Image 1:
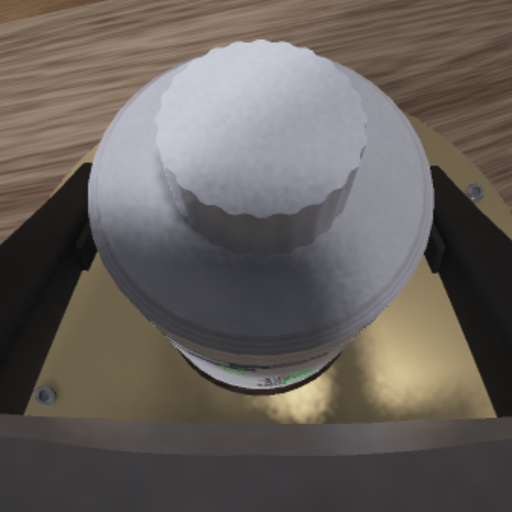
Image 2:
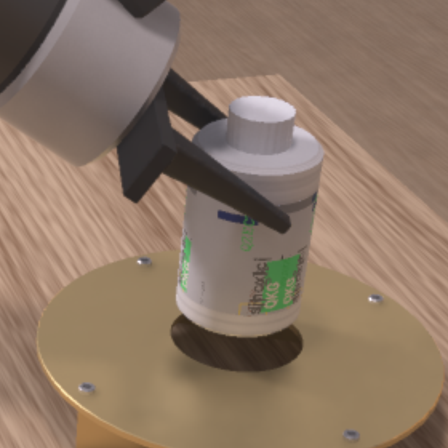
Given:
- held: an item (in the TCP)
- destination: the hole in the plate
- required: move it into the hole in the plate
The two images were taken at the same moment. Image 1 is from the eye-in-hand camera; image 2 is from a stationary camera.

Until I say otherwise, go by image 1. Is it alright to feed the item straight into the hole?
Yes. It's lined up and straight, so slide it straight in.
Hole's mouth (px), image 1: (260, 304)
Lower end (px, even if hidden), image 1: (260, 297)
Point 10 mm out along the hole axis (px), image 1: (260, 295)
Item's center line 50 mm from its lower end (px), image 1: (260, 221)
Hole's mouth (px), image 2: (236, 336)
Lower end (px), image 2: (237, 307)
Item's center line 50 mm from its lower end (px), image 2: (252, 185)
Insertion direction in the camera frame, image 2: [-0.04, 0.82, 0.57]
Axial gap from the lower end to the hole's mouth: 12.5 mm
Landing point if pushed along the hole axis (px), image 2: (233, 336)
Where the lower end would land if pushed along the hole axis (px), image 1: (260, 308)
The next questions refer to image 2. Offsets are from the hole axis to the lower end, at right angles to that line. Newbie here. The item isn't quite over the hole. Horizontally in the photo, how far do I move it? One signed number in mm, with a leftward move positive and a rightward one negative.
-1.2 mm
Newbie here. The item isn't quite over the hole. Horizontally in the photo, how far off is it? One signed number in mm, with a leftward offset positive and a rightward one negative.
+1.2 mm
